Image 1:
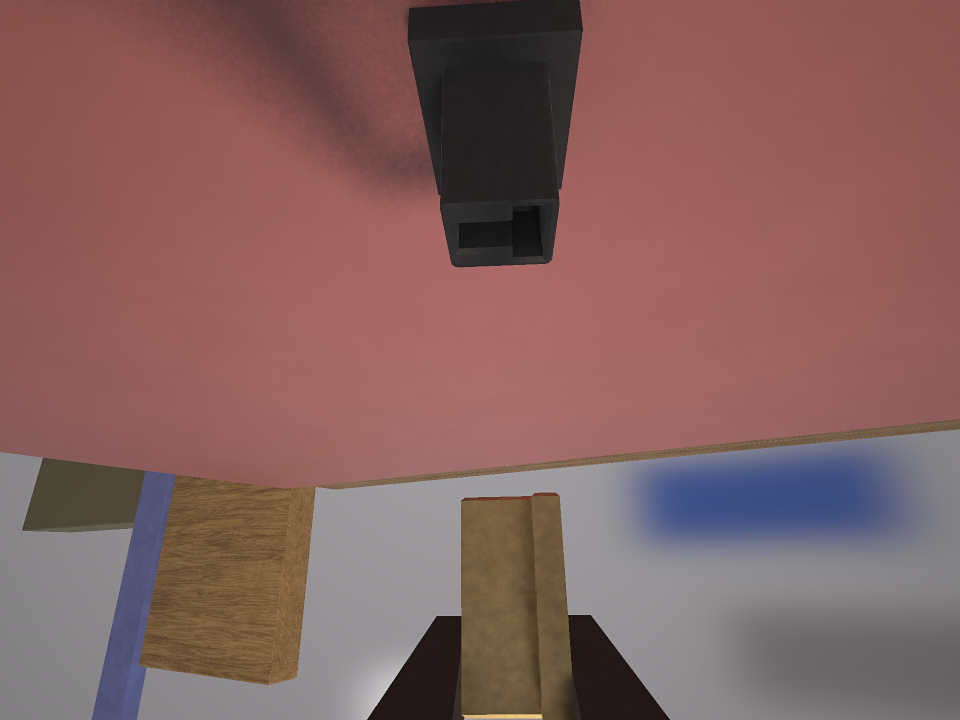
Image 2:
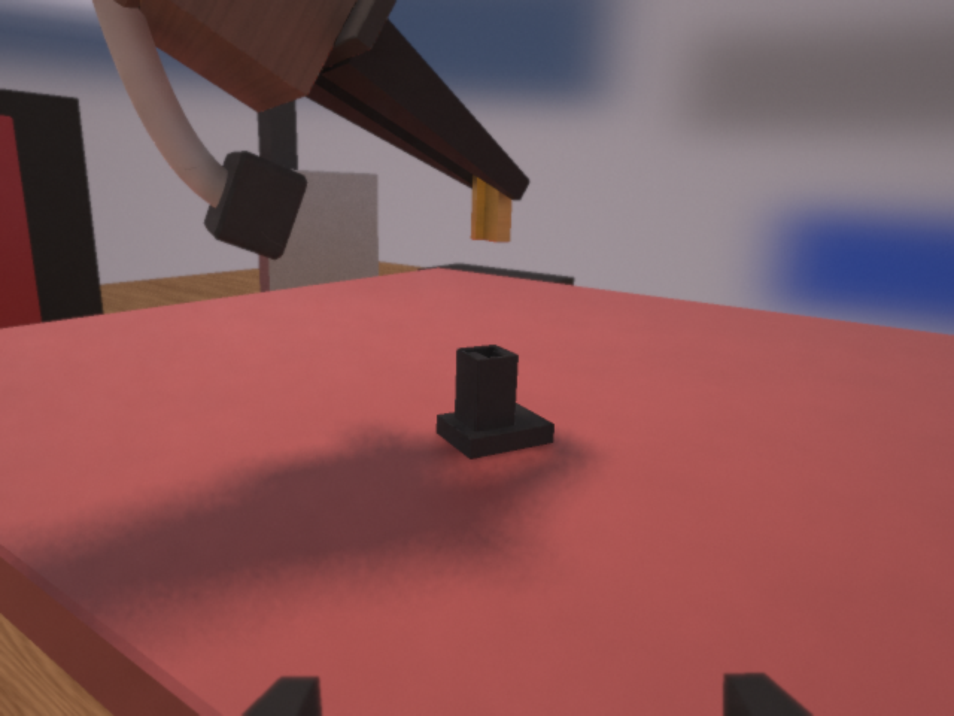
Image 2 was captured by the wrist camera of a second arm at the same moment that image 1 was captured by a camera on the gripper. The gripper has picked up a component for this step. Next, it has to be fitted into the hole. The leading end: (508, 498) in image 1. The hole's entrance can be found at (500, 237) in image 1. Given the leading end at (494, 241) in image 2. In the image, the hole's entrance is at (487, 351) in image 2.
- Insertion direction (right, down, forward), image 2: [-0.04, 0.96, 0.26]
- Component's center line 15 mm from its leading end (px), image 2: (495, 207)
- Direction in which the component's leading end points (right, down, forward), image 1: [-0.02, -0.93, 0.36]
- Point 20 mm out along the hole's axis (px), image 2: (489, 310)
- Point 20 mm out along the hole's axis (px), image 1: (503, 326)

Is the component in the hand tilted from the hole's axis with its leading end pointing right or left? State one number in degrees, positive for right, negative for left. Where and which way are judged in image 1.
0
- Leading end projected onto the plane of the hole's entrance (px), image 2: (489, 351)
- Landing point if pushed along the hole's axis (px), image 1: (500, 240)

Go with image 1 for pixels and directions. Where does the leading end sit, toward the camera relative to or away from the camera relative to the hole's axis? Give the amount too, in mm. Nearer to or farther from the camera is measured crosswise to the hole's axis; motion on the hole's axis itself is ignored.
1 mm away

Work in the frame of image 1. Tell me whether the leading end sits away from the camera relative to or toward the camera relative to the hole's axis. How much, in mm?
1 mm away
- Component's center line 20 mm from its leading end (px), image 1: (513, 629)

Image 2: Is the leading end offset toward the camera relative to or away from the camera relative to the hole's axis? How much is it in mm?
1 mm away

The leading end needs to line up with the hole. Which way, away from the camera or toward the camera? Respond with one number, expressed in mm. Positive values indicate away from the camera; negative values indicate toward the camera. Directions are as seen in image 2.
-1
